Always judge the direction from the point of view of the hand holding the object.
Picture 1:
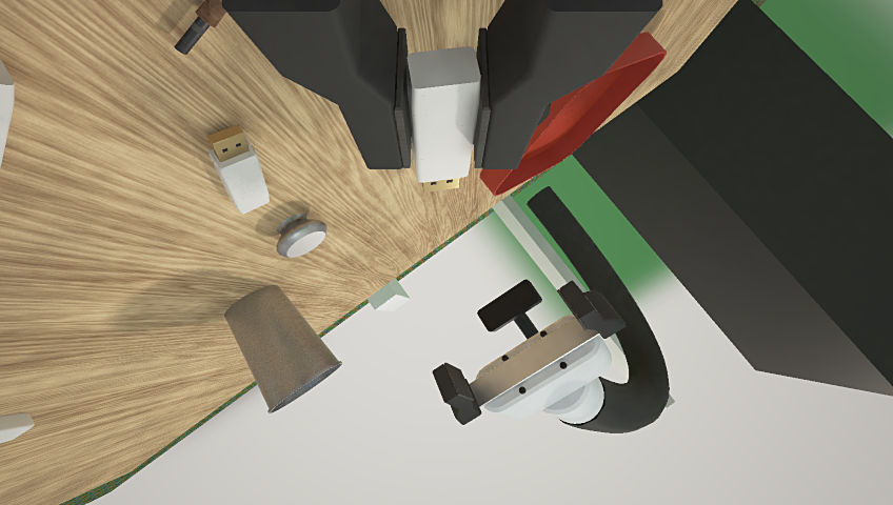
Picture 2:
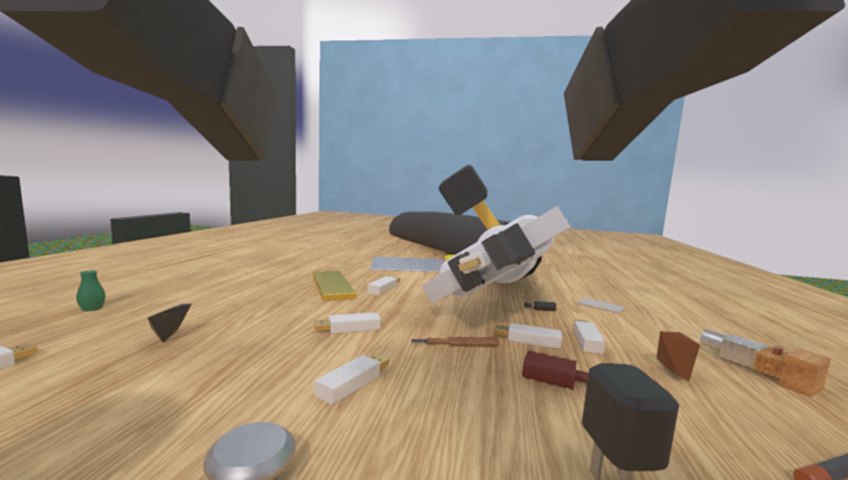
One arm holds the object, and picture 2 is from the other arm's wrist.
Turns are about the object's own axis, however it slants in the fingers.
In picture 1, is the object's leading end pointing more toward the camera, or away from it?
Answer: away
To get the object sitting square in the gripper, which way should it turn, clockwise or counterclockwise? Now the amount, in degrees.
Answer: 9° clockwise
